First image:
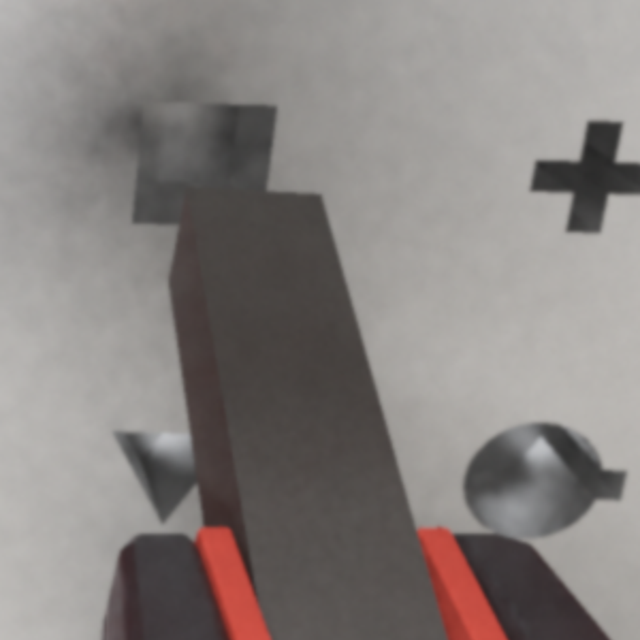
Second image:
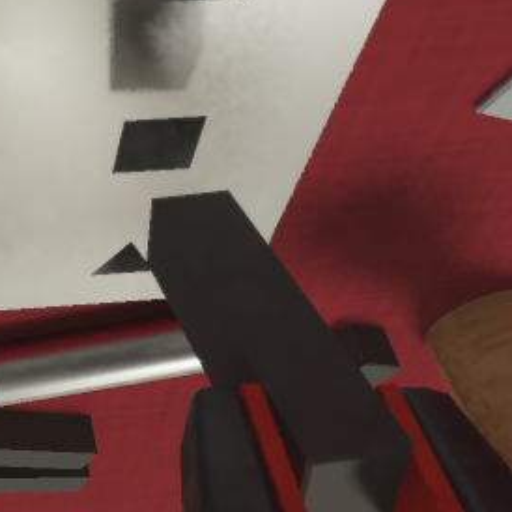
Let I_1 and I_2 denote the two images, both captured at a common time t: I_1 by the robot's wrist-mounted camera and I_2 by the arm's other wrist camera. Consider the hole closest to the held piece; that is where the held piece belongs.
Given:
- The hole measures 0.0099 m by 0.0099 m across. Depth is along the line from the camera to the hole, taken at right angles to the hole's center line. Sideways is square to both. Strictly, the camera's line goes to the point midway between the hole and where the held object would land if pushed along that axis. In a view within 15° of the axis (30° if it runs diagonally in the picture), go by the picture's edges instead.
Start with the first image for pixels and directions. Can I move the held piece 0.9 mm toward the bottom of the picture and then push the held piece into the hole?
Not yet. That move goes the wrong way. Swing the held piece's rear end 3 degrees right and 19 degrees toward the top of the picture, pivoting on its tip. Move the held piece 0.9 mm toward the top of the picture. Then push it straight in.
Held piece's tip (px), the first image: [241, 236]
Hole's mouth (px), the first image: [203, 165]
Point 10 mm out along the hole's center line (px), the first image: [235, 211]
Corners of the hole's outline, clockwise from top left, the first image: [143, 101], [277, 105], [262, 228], [131, 223]
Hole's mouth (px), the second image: [158, 145]
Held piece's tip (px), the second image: [185, 224]
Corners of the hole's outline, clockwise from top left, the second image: [124, 120], [207, 115], [189, 168], [112, 173]
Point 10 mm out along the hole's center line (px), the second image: [178, 211]
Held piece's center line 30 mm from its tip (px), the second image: [311, 427]
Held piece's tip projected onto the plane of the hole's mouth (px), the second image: [159, 140]
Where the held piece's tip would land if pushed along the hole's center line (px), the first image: [201, 176]
